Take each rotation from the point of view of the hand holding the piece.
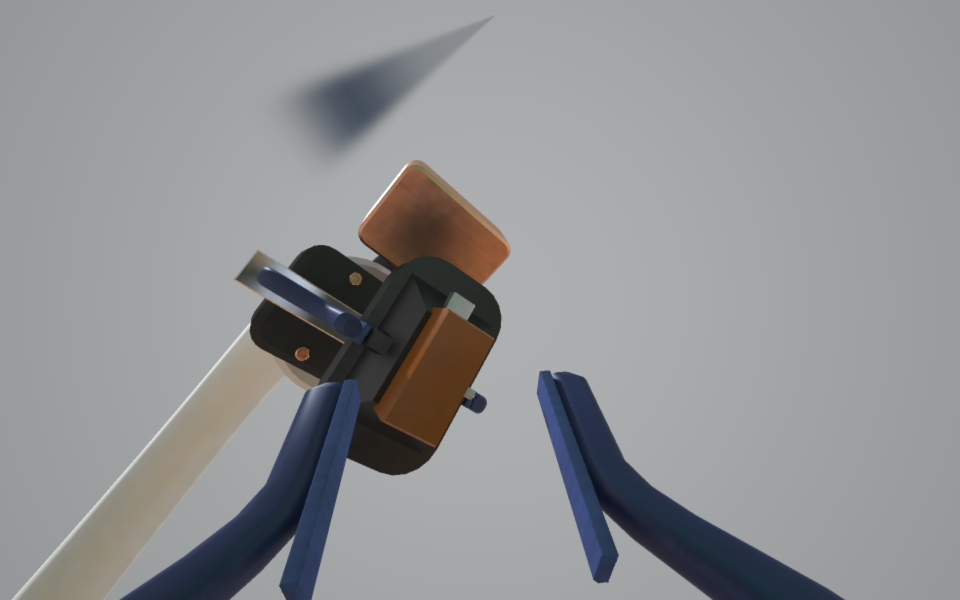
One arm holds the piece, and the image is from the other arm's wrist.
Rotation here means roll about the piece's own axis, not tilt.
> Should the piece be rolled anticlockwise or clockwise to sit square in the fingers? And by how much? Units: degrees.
Anticlockwise, 2°
